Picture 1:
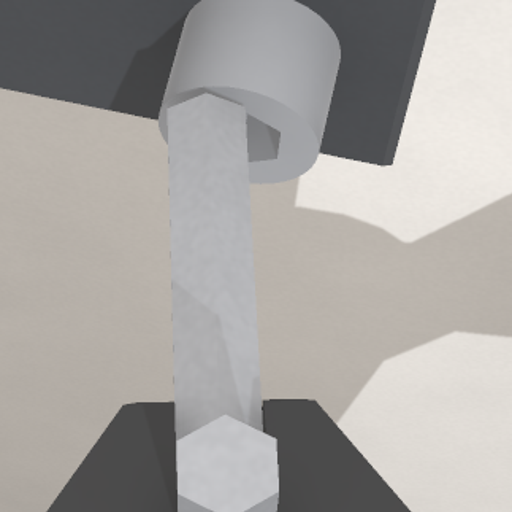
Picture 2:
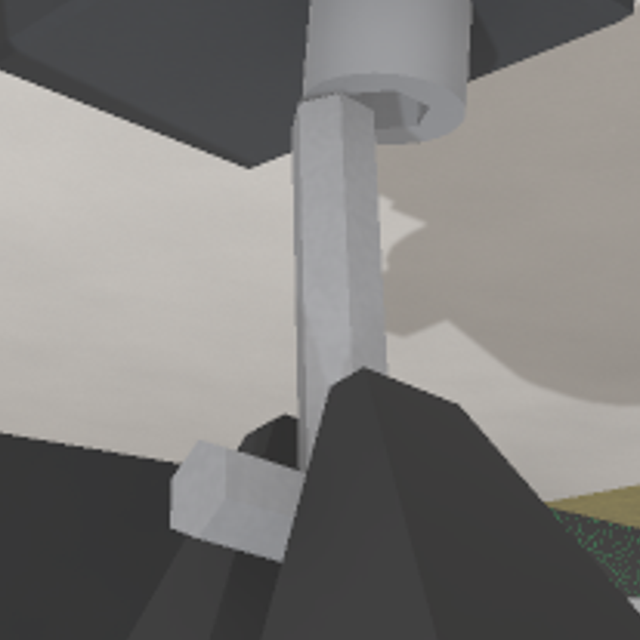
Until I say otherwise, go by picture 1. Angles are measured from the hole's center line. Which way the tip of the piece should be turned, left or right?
It should be turned to the right.
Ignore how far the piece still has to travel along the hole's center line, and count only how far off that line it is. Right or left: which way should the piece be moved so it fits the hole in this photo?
right
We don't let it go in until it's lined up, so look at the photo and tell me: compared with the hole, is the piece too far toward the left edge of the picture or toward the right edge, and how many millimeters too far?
Toward the left edge, 3 mm
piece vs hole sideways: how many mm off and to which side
3 mm, left
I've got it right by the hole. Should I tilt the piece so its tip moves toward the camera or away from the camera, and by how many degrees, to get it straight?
Tip toward the camera, 6.6°
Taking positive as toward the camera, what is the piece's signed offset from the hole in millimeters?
+3 mm
